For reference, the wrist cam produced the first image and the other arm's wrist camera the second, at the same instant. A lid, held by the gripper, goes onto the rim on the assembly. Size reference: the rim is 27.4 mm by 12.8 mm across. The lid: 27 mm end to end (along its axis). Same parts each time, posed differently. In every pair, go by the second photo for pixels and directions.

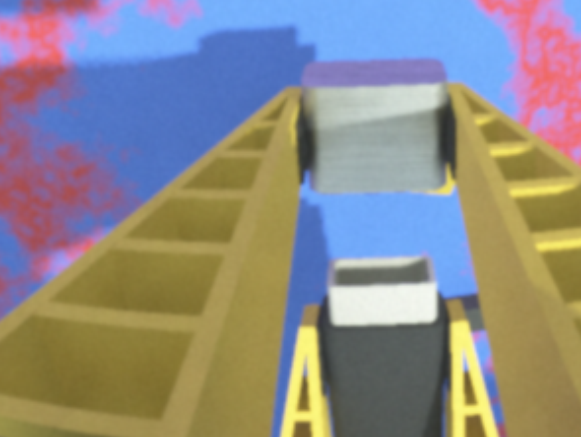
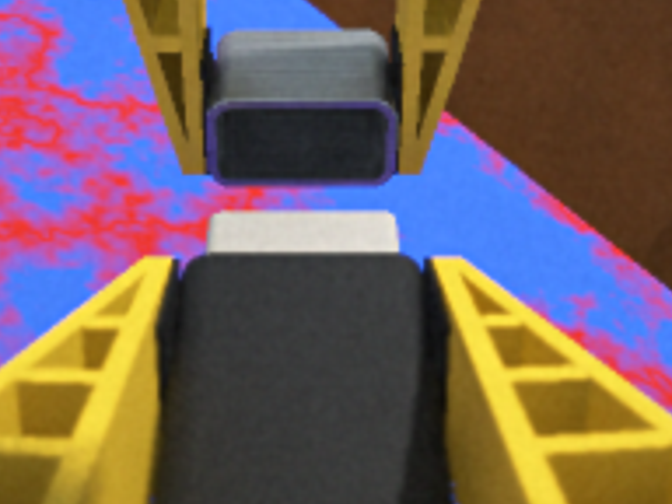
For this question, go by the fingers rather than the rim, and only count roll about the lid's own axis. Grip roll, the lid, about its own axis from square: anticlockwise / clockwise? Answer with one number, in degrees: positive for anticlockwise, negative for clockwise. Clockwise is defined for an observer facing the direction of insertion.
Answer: 0
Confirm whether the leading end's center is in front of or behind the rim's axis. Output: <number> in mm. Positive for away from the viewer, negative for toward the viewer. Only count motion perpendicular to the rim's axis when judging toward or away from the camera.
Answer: 0.0
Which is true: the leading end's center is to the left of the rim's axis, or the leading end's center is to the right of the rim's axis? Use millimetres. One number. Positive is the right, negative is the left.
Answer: 0.0
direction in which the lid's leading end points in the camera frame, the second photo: [0.02, 0.46, -0.89]

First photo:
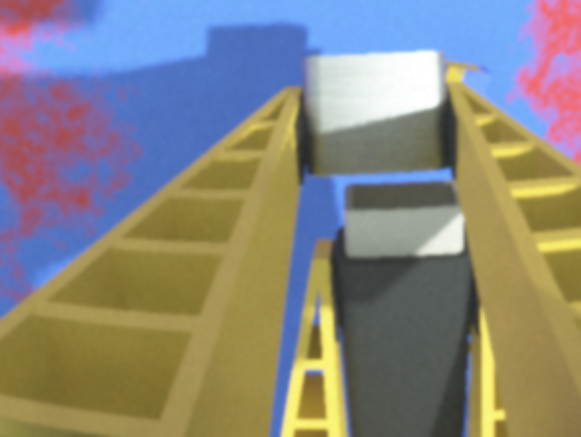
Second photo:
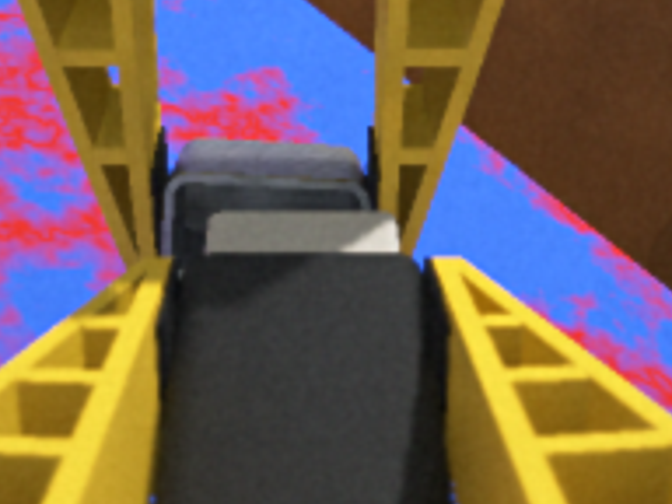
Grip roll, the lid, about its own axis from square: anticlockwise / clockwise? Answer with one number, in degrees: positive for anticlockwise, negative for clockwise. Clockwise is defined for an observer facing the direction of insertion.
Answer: +3
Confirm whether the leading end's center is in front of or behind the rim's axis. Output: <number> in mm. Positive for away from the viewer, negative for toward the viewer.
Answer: +1.7
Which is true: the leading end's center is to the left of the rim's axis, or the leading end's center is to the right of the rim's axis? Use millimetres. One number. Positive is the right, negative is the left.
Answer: -5.5
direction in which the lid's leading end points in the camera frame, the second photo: [0.03, 0.13, -0.99]

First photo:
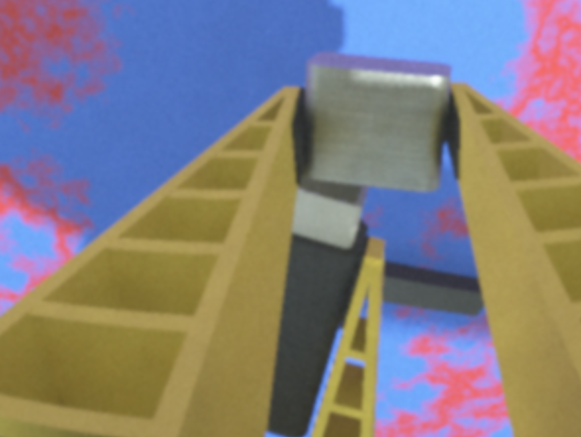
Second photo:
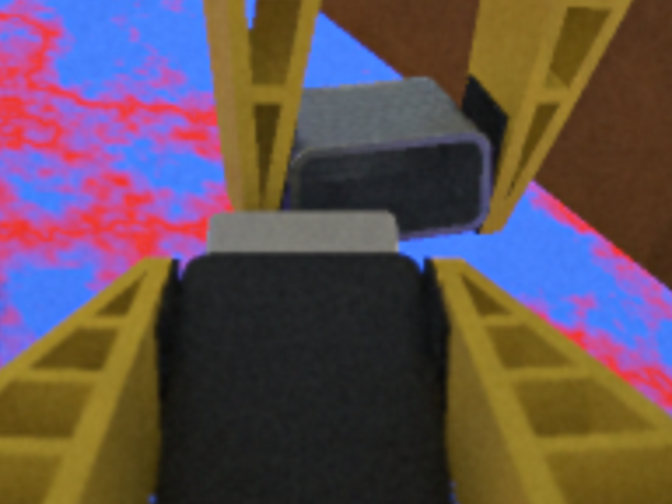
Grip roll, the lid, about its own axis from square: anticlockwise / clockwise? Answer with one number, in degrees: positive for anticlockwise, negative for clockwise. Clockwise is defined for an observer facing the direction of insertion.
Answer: -8
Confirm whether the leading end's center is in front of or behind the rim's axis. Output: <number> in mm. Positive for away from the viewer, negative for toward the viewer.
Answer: -3.0
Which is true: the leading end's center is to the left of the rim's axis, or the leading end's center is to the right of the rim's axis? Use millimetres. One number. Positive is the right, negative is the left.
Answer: +14.0
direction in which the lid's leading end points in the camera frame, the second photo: [0.20, 0.30, -0.93]

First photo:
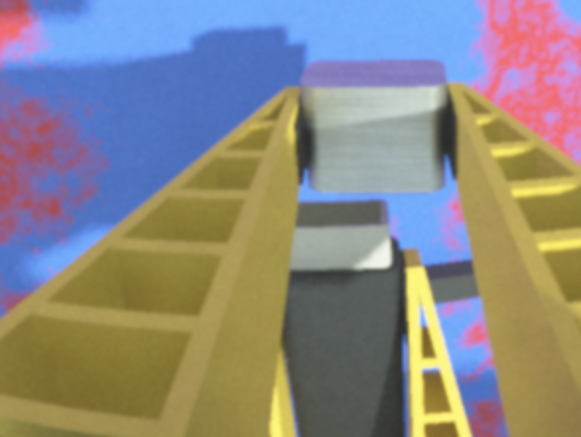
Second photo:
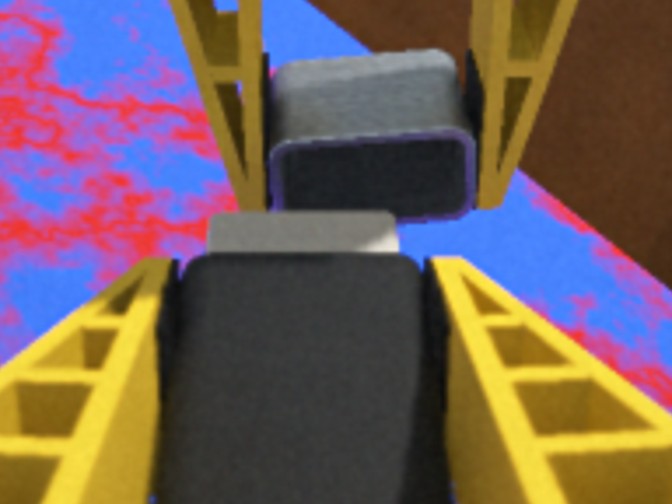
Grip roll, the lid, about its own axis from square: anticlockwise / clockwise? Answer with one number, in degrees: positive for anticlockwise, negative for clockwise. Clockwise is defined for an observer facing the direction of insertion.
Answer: -4
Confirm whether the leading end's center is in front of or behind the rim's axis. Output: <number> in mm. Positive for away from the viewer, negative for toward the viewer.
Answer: -2.7
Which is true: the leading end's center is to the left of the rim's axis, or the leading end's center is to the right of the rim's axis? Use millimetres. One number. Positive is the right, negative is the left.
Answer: +11.4
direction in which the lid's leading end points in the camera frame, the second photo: [0.02, 0.46, -0.89]

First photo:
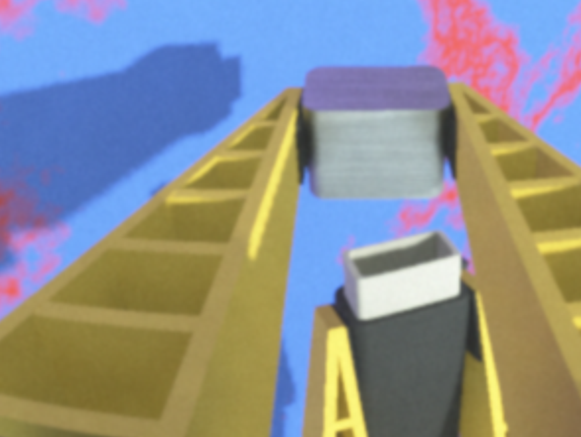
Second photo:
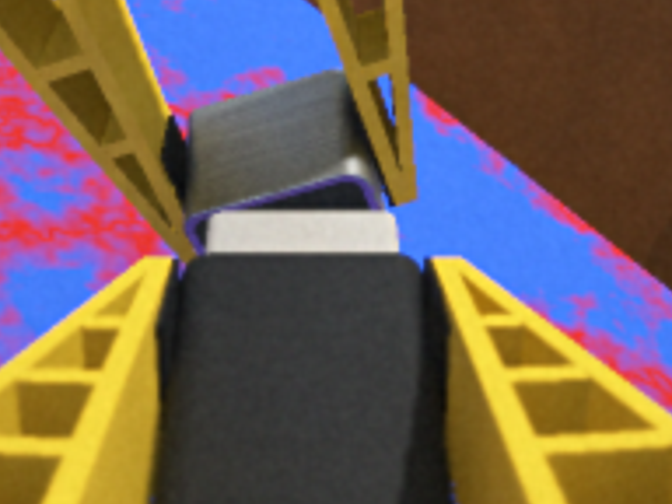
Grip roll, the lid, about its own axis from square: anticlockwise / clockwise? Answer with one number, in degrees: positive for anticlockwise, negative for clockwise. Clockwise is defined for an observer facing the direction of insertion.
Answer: 0
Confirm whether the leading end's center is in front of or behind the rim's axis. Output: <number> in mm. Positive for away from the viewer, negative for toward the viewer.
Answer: +9.6
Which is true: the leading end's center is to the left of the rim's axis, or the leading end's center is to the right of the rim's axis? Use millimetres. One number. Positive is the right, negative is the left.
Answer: -2.5
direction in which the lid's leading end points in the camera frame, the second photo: [0.07, 0.62, -0.78]

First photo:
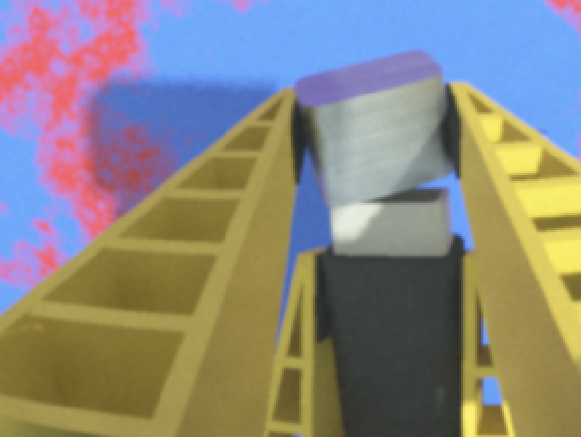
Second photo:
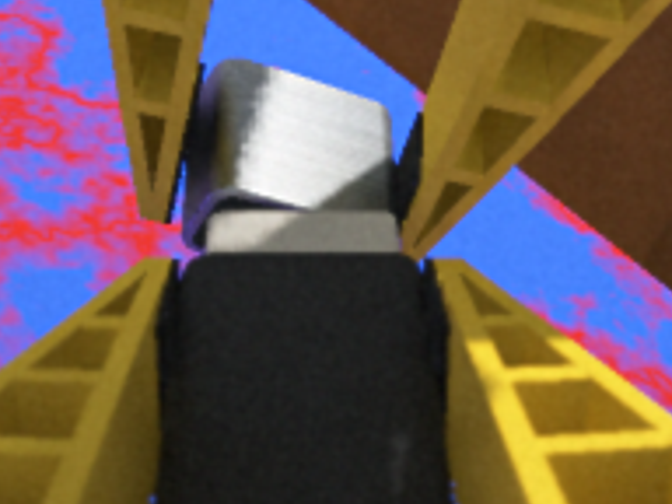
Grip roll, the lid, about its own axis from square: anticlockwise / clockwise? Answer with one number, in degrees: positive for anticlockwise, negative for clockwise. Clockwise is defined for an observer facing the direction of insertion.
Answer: +15
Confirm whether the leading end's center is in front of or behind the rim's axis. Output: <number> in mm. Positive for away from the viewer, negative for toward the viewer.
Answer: +2.4
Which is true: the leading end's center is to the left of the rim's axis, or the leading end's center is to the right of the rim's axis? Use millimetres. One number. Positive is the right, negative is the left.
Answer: -1.6
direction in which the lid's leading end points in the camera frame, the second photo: [0.03, 0.71, -0.70]
